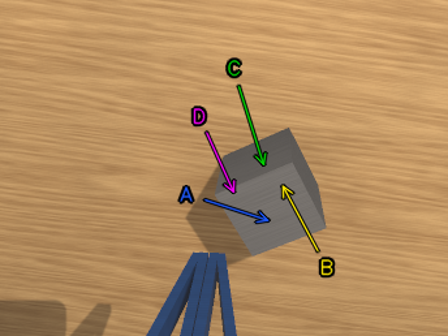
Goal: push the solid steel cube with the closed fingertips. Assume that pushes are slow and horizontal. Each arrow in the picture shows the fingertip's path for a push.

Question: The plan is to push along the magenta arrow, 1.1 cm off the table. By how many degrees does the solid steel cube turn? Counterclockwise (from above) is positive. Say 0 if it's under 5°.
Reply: 34
